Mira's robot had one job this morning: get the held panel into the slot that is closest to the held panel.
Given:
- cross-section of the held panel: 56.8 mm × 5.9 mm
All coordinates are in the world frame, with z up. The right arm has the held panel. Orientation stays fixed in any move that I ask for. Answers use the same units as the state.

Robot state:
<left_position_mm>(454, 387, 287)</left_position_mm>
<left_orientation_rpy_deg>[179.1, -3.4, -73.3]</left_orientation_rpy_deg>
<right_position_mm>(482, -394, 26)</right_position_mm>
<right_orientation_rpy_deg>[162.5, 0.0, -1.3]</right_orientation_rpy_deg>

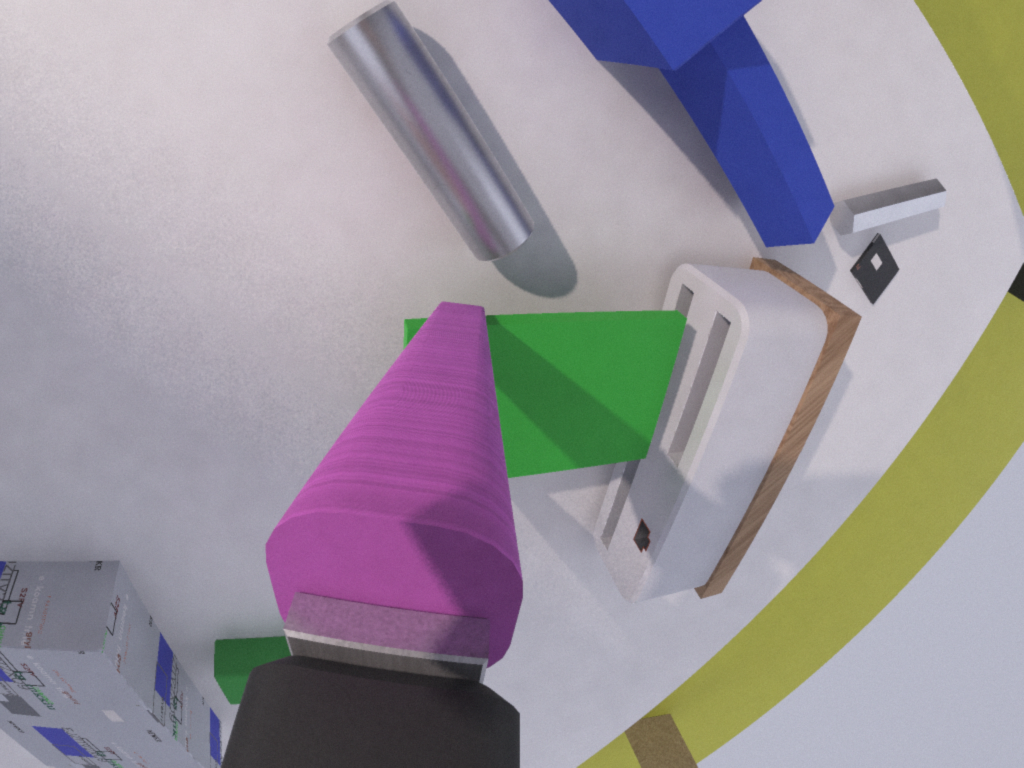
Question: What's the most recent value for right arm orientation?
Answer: [162.5, 0.0, -1.3]
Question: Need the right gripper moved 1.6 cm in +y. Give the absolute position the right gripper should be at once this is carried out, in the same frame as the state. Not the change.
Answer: (482, -378, 26)
